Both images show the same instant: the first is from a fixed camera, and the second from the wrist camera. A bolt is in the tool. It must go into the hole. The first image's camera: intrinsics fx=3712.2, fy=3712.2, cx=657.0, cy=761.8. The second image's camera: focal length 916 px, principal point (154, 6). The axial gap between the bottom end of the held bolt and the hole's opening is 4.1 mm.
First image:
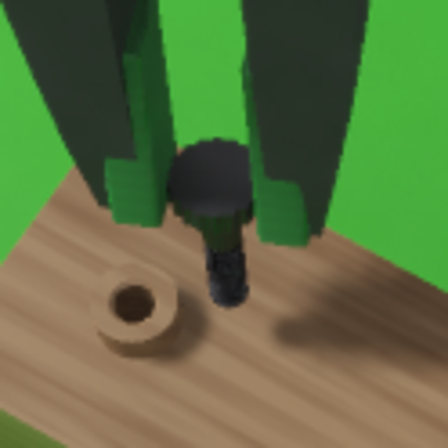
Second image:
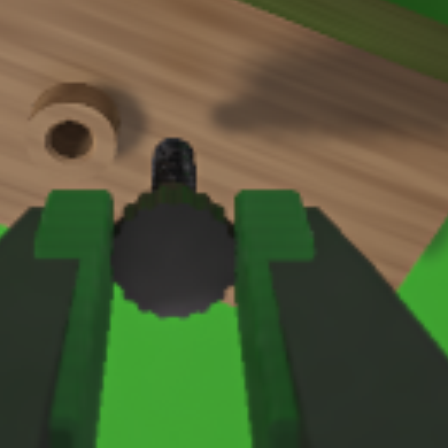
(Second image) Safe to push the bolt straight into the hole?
Not yet. Swing the bolt's back end 10 degrees farther from the camera, pivoting on its tip. Shift the bolt 0.0123 m left and 0.0028 m farther from the camera. Then guide it straight in.
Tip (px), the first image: (229, 293)
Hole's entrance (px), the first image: (133, 302)
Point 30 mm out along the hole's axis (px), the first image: (95, 189)
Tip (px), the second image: (173, 155)
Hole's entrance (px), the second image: (70, 142)
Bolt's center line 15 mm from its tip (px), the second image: (173, 217)
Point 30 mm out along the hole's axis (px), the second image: (28, 322)
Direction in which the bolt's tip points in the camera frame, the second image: [0.02, -0.25, 0.97]
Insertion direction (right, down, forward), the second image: [0.04, -0.41, 0.91]
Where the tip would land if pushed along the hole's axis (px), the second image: (174, 137)
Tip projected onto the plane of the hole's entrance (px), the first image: (233, 307)
